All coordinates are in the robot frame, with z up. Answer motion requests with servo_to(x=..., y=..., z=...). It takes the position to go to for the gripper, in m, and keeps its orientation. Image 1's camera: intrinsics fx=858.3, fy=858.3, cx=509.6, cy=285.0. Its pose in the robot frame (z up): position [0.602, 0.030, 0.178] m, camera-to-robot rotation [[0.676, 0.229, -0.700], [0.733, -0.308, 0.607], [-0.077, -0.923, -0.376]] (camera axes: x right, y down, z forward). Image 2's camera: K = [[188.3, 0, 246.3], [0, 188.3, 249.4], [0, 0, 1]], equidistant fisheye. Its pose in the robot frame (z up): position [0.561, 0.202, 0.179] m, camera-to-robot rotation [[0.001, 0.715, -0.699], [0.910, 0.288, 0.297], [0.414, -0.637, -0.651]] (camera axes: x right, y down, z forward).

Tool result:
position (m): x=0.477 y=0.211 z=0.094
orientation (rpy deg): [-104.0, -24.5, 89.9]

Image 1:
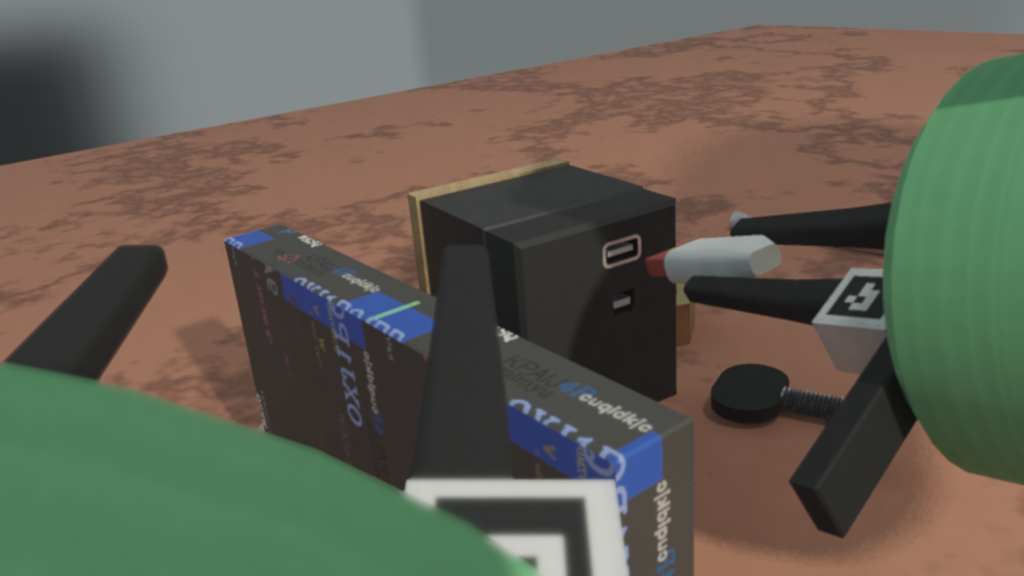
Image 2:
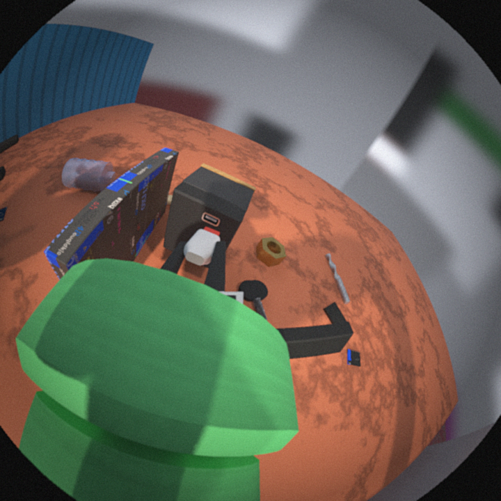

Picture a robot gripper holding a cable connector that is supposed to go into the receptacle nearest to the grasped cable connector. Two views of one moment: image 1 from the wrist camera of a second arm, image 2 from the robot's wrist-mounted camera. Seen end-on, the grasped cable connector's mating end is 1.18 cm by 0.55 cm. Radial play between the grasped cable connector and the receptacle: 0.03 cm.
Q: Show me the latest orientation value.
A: [-104.0, -24.5, 89.9]

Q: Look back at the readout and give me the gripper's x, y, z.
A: x=0.477 y=0.211 z=0.094

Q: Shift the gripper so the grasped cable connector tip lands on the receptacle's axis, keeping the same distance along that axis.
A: servo_to(x=0.476, y=0.206, z=0.096)
